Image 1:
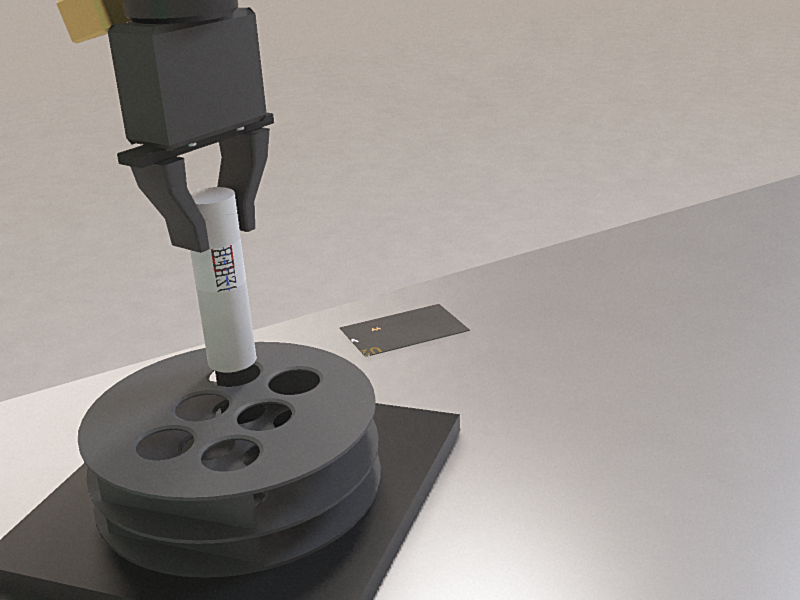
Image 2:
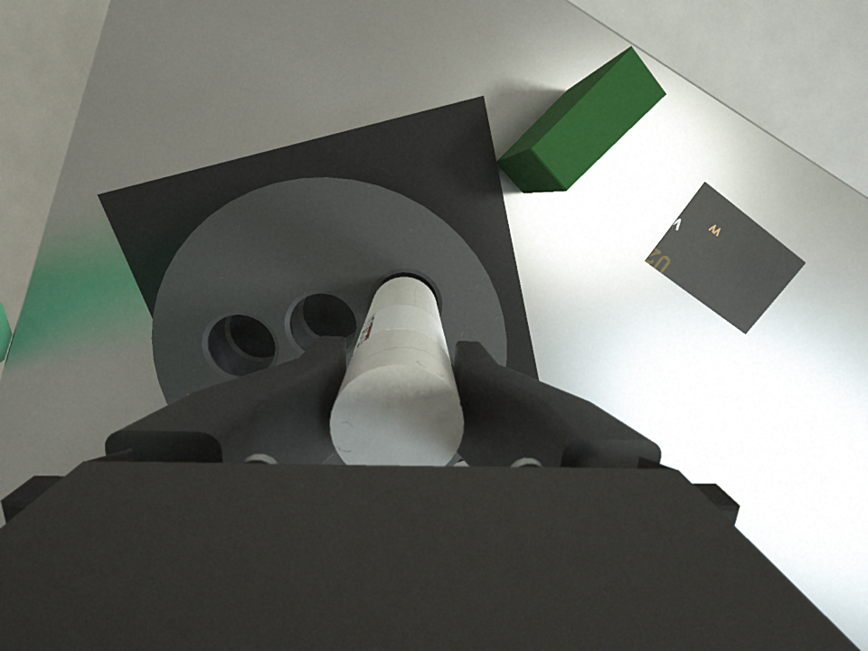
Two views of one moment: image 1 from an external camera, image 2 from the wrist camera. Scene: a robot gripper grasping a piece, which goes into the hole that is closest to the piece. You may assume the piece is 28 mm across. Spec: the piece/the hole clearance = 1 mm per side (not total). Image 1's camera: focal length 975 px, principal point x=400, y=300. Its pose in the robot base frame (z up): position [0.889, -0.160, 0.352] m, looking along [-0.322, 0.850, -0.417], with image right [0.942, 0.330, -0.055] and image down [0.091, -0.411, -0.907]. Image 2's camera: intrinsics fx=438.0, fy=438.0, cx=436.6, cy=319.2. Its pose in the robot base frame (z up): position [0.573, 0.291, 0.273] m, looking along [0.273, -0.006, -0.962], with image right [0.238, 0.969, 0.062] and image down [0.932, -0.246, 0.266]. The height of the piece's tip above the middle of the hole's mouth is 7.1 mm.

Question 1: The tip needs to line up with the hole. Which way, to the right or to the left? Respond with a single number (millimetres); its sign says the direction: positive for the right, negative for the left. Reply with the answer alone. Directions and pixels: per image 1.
0
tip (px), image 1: x=232, y=361
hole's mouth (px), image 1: x=234, y=372
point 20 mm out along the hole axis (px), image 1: x=230, y=342
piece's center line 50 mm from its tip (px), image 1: x=221, y=283
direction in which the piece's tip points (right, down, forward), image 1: [0.06, 0.90, 0.42]
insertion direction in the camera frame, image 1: [0.05, 0.91, 0.42]
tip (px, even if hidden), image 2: x=404, y=308
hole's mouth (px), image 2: x=405, y=305
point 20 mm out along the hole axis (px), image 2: x=404, y=317
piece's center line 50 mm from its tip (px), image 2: x=402, y=346
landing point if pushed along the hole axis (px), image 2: x=404, y=304
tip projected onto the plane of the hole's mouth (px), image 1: x=234, y=372
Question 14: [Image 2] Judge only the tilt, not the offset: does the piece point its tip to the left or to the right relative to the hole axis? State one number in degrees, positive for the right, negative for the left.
0
